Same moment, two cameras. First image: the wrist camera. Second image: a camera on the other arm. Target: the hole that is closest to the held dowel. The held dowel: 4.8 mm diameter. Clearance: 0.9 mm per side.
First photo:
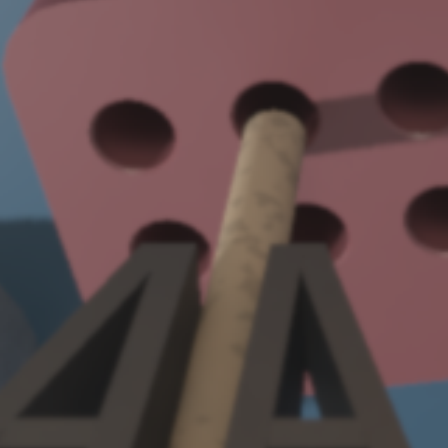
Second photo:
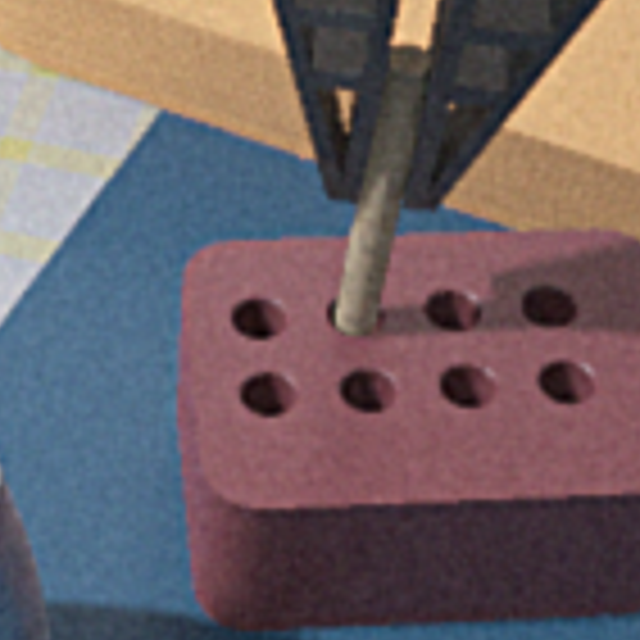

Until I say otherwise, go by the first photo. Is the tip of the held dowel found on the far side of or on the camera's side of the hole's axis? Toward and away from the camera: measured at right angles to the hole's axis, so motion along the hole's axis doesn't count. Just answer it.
Far side

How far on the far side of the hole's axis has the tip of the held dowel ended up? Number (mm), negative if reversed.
1.4
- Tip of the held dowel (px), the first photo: [275, 135]
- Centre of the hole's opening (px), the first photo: [275, 118]
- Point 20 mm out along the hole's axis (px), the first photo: [231, 276]
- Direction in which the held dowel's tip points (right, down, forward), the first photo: [0.00, -0.47, 0.88]
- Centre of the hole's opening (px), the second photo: [356, 313]
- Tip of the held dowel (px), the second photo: [355, 321]
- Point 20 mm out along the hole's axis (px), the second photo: [373, 195]
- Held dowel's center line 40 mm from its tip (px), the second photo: [406, 70]
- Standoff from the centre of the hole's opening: 0.2 mm
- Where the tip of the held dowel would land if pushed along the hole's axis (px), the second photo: [355, 322]
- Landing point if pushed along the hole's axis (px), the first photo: [275, 133]
